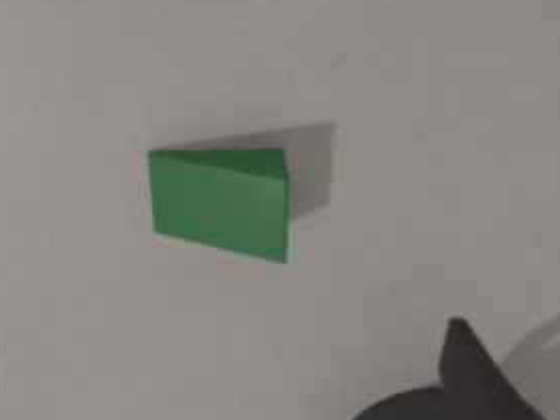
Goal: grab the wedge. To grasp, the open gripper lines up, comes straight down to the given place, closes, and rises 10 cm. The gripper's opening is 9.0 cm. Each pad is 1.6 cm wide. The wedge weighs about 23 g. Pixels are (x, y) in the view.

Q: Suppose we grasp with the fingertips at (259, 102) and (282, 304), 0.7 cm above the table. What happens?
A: It's held firmly, and lifts cleanly.
